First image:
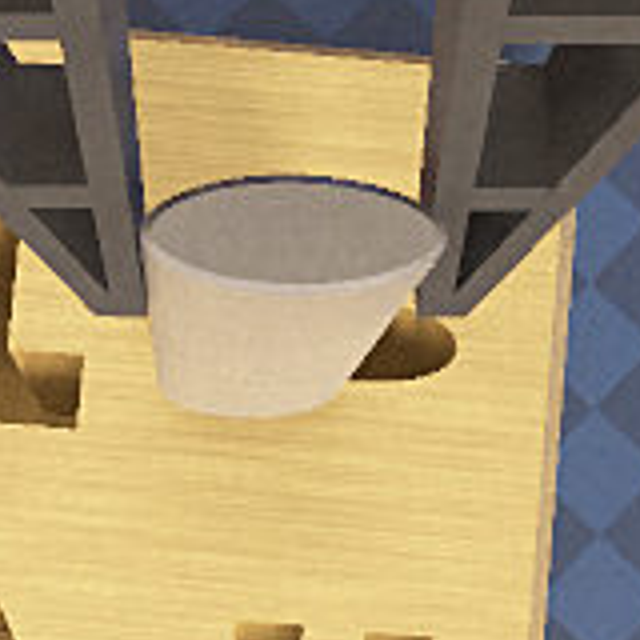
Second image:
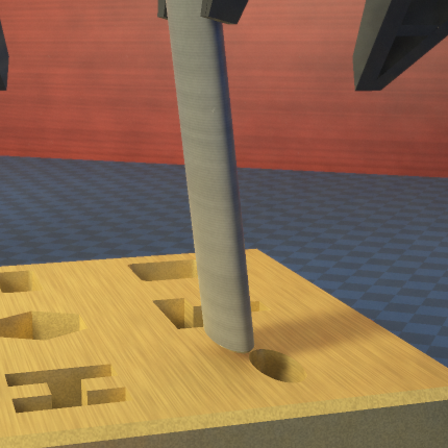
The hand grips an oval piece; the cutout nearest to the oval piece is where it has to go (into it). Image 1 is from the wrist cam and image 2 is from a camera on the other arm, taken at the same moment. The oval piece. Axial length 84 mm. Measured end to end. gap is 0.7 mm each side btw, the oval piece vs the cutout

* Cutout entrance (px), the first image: [359, 340]
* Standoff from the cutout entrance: 3 mm
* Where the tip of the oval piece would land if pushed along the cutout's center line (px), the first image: [249, 388]
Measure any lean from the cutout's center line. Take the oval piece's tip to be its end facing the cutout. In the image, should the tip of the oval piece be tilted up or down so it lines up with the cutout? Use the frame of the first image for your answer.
down
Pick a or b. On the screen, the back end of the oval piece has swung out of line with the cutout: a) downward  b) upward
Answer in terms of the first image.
a
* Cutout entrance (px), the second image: [276, 365]
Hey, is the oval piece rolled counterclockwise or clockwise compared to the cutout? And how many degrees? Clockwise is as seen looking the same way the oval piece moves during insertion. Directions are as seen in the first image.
5.2° counterclockwise
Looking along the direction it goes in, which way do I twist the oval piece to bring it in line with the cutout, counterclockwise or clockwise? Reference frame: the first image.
Twist it 5.2° clockwise.
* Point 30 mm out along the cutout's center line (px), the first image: [370, 254]
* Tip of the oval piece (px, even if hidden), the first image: [249, 382]
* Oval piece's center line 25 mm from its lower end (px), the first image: [258, 352]
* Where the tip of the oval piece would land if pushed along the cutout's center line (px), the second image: [228, 351]
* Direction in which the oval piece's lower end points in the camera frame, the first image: [-0.07, -0.02, 1.00]
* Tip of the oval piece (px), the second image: [228, 337]
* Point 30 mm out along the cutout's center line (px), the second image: [278, 215]
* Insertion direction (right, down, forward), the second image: [0.01, 0.97, 0.23]
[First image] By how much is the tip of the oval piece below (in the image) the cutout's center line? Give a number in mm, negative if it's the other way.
5
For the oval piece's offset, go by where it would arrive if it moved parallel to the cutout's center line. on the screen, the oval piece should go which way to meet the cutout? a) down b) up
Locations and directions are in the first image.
b
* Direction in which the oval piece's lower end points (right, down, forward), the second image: [0.11, 0.94, 0.32]
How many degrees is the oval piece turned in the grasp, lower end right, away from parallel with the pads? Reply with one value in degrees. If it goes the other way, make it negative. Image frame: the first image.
-2.9
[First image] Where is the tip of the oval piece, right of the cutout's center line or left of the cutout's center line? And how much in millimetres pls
12 mm left
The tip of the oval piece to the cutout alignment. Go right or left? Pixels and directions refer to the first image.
Right
